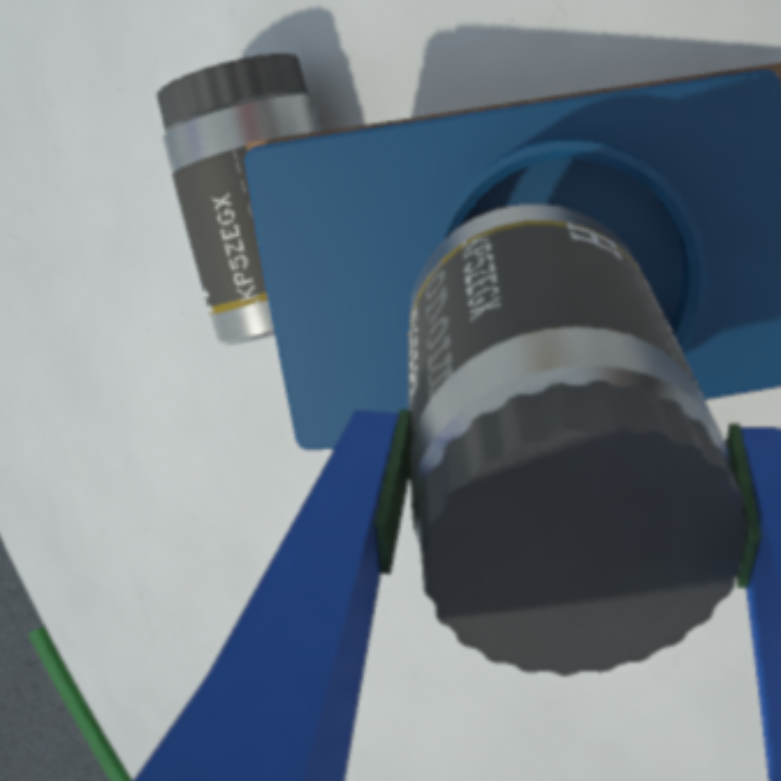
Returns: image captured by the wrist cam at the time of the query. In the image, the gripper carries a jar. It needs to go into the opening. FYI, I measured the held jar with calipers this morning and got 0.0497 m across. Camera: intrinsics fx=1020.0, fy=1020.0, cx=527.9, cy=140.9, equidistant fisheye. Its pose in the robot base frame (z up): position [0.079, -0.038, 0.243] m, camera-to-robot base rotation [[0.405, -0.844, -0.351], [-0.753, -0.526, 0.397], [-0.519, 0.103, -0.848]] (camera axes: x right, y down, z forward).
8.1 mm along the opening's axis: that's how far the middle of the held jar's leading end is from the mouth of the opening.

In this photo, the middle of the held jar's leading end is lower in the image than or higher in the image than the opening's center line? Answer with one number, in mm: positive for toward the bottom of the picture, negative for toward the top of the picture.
+5.0
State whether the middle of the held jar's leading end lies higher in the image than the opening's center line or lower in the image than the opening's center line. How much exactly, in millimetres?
5.0 mm lower
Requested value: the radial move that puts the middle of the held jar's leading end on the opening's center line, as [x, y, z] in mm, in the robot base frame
[7.9, -4.0, -4.6]
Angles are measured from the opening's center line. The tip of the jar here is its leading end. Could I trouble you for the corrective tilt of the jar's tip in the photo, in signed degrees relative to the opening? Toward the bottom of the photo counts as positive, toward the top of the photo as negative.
+15°
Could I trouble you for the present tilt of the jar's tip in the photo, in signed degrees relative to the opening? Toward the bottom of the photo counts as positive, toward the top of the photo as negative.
-15°
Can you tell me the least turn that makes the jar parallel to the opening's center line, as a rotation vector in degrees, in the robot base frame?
[-13, 8, 8]
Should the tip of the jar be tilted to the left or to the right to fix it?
The tip should be tilted to the right.
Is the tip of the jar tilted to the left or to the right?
The tip is tilted to the left.
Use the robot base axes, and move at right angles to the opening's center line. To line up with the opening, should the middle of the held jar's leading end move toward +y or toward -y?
-y
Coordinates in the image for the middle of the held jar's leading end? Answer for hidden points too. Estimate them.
(528, 311)
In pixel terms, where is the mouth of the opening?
(569, 281)
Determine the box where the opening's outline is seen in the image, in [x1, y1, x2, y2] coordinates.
[447, 159, 691, 399]
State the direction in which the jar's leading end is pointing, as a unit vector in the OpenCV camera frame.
[-0.10, -0.29, 0.95]
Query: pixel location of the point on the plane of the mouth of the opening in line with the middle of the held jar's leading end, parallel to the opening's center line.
(529, 304)
